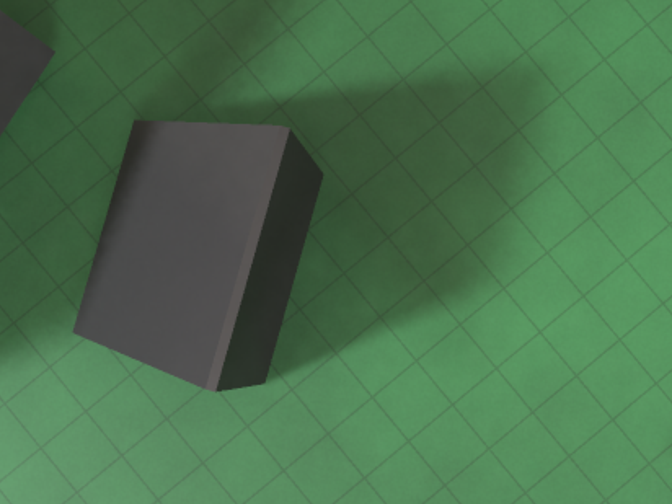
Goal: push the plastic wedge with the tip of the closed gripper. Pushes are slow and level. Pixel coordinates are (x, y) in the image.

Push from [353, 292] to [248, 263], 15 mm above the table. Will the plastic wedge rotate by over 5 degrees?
No.
